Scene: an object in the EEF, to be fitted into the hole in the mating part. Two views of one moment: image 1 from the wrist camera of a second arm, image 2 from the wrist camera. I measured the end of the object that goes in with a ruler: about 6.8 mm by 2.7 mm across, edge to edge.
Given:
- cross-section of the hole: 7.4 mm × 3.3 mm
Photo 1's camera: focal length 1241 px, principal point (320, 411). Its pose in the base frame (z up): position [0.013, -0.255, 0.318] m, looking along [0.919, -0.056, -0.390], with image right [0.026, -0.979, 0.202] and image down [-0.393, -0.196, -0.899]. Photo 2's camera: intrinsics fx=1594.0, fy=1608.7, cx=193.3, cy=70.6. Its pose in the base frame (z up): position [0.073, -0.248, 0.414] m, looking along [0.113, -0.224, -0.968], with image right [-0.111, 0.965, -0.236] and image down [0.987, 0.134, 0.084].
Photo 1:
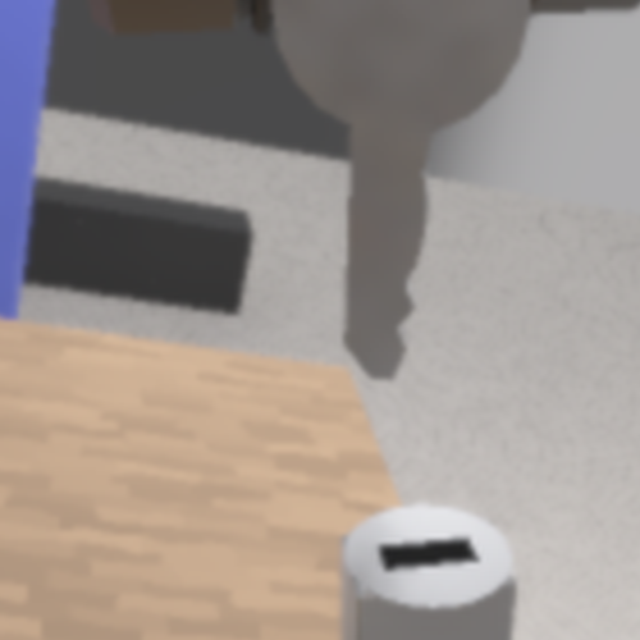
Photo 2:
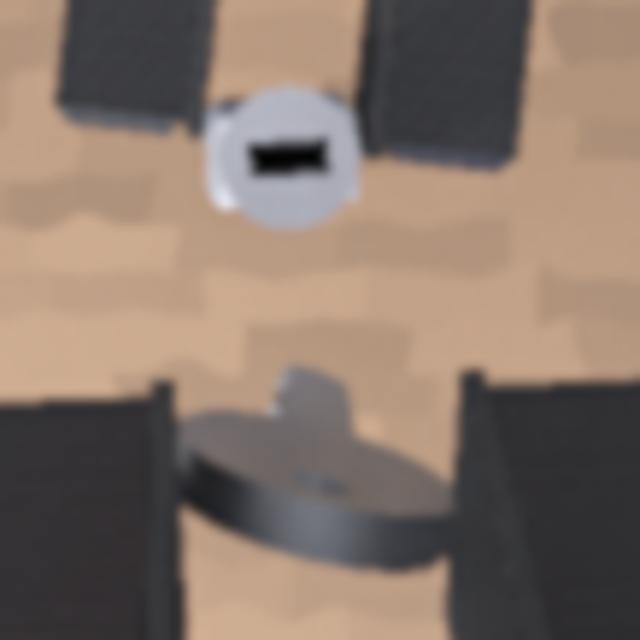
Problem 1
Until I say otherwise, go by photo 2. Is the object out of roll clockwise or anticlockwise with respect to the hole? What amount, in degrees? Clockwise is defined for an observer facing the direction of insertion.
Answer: 17° clockwise

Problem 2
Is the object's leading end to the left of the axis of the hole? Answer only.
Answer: No

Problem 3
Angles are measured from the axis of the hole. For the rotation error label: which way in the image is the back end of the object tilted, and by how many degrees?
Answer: Left, 2°

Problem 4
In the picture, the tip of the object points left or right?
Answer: right

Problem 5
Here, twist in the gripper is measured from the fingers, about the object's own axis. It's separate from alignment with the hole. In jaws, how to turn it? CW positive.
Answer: -15°

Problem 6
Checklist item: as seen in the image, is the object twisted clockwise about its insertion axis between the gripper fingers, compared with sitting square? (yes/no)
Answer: Yes

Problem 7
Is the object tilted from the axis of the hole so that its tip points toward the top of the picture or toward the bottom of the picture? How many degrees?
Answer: 2° up

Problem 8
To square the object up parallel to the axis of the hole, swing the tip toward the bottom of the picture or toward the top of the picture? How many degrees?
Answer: 2° down

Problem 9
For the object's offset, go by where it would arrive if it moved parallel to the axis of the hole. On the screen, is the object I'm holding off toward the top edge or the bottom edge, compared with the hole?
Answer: bottom

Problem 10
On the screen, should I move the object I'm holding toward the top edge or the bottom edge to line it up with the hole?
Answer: top
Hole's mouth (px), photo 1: (427, 554)
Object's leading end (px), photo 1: (383, 372)
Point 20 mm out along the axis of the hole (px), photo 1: (438, 319)
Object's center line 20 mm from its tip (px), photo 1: (394, 148)
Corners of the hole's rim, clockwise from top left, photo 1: (376, 546), (469, 536), (480, 562), (384, 571)
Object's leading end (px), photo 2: (303, 382)
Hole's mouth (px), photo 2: (288, 158)
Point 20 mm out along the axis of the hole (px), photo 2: (299, 168)
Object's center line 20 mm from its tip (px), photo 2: (307, 442)
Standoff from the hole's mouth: 5.5 mm
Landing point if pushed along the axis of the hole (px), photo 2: (300, 371)
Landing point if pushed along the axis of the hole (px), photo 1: (381, 427)
